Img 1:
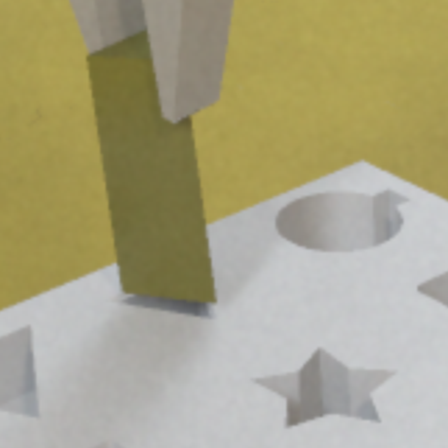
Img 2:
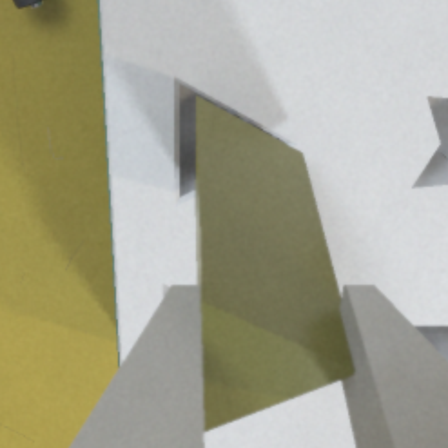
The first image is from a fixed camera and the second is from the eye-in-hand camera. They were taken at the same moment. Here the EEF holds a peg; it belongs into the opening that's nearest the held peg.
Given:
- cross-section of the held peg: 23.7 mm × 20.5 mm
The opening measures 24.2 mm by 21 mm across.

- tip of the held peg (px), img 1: (180, 281)
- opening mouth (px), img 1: (173, 292)
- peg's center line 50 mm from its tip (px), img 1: (151, 78)
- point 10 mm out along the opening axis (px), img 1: (171, 251)
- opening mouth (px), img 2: (215, 144)
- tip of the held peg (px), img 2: (231, 152)
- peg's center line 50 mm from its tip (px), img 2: (249, 330)
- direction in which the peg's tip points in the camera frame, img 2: [0.00, -0.58, 0.82]
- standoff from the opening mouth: 4 mm
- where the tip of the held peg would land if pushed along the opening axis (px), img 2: (230, 144)
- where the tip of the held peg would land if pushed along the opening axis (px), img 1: (181, 297)
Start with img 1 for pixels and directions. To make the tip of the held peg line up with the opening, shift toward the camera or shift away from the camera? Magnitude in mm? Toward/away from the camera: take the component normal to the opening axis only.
away, 2 mm
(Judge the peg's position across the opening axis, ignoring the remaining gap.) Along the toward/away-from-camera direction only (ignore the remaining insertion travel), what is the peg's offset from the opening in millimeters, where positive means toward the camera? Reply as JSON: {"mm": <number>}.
{"mm": 2}
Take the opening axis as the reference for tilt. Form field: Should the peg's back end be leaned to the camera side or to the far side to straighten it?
The back end should be leaned 2° to the far side.
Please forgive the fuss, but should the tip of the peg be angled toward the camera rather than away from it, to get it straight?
Yes
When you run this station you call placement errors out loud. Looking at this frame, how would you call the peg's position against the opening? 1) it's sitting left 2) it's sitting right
2
